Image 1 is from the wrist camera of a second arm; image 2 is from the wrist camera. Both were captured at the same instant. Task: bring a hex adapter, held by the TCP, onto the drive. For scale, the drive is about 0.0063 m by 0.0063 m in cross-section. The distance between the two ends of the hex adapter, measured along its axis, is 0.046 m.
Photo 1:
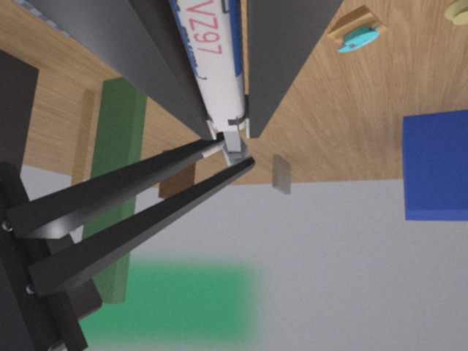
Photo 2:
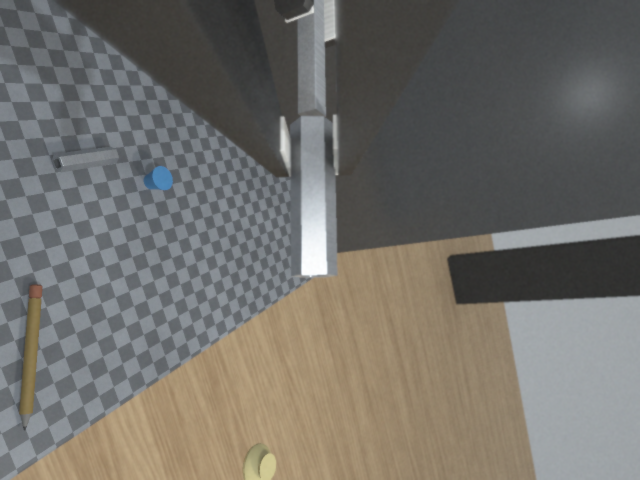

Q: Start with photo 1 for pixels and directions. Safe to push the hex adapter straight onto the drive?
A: Yes. It's lined up and straight, so slide it straight on.
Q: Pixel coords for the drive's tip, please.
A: (234,145)
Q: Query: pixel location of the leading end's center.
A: (234,147)
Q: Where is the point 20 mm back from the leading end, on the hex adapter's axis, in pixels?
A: (236,156)
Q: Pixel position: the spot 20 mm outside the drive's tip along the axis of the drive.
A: (236,155)
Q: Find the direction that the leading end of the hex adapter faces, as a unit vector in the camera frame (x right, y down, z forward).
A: [-0.05, -0.17, -0.98]
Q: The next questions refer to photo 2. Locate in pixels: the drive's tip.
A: (312,115)
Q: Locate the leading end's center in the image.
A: (312,123)
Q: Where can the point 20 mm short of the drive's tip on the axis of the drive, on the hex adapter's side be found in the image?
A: (312,179)
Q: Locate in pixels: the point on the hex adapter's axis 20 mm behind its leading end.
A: (313,188)
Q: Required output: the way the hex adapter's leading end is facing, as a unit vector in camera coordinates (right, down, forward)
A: [-0.01, -0.99, 0.14]
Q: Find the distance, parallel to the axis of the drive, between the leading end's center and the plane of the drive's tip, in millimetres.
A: 2.6 mm
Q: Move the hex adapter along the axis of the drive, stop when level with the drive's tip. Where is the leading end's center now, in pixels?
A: (312,115)
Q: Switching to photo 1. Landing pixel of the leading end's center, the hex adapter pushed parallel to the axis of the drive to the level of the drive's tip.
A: (234,145)
